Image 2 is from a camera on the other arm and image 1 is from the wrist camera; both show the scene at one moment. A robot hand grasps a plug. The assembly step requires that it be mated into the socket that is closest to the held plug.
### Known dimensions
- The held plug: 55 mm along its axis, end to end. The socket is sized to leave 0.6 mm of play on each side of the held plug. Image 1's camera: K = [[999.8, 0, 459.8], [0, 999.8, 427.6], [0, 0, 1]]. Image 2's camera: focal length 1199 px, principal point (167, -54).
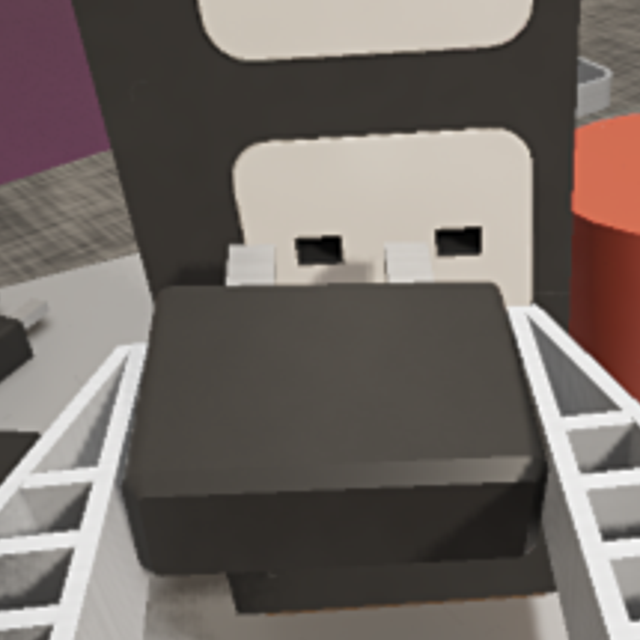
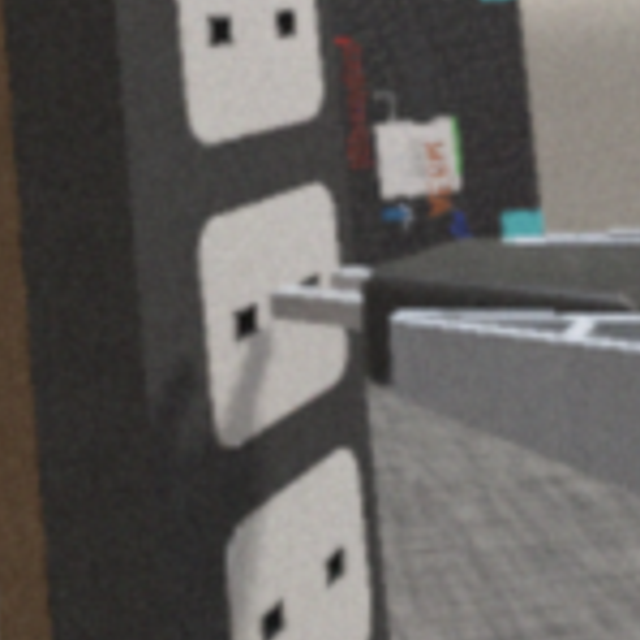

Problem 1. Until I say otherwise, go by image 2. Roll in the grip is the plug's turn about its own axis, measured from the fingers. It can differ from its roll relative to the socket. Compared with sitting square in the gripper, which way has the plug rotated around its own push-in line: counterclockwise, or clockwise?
It has rotated clockwise, by 5 degrees.
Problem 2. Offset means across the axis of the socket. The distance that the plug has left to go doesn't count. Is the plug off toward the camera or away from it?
toward
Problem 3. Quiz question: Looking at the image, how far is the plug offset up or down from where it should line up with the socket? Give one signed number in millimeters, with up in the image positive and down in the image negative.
+2.7 mm
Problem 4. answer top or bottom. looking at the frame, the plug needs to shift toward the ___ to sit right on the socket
bottom
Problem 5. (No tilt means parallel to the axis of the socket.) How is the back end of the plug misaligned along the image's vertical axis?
Tilted down
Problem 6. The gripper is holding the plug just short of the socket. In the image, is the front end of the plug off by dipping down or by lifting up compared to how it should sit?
up
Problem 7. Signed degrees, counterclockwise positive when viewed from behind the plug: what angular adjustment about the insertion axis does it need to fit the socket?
+5
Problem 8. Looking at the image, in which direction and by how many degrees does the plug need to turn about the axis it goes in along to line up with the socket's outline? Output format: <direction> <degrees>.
counterclockwise 5
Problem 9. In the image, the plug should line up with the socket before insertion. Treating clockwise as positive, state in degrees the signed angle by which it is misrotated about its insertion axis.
+5°
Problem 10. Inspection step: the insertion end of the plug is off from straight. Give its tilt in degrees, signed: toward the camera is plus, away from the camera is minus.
4°
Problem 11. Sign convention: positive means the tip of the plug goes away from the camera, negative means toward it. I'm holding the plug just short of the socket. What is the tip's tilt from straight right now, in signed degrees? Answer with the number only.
-4
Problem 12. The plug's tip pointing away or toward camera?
toward
